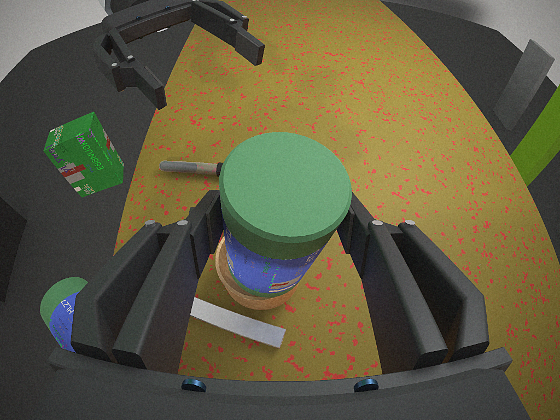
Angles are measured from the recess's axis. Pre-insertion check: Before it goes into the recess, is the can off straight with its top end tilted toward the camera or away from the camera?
Its top end is tilted 3.2° toward the camera.
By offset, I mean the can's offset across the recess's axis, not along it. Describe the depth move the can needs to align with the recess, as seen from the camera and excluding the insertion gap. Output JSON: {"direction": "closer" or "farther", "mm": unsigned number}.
{"direction": "farther", "mm": 5.8}
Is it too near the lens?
Yes
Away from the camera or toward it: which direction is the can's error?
Toward the camera.
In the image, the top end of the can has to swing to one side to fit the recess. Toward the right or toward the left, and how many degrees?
Toward the left, 6.9°
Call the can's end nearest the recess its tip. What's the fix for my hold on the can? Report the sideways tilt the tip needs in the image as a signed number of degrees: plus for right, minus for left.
6.9°
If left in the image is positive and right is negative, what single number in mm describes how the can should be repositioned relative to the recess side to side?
+6.2 mm
